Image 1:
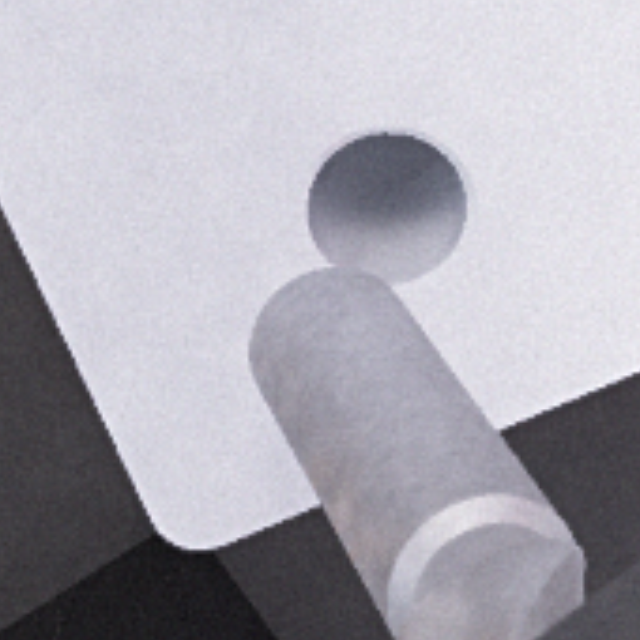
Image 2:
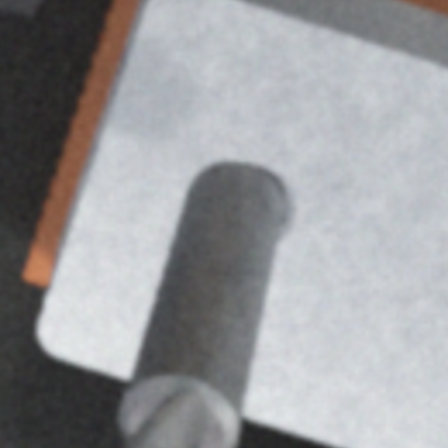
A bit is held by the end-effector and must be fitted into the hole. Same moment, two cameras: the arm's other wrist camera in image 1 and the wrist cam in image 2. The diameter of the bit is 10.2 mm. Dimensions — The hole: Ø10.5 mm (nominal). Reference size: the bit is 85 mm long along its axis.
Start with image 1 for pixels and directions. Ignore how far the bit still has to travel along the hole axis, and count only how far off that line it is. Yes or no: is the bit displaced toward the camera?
No
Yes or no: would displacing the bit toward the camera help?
Yes
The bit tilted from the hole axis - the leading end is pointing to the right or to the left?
Left
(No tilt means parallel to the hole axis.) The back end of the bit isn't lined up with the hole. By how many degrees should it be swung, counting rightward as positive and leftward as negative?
-11°
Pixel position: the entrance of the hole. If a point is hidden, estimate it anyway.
[387, 212]
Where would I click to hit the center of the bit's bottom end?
[327, 340]
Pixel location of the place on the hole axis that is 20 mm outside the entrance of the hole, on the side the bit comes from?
[398, 318]
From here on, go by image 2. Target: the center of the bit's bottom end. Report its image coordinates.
[236, 198]
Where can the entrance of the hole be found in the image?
[241, 208]
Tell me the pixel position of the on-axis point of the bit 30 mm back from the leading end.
[191, 372]
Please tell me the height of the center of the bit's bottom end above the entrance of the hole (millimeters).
11.7 mm
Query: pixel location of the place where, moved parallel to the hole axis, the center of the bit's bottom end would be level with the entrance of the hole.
[236, 158]
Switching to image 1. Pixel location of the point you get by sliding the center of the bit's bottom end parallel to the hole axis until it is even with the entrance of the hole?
[324, 277]
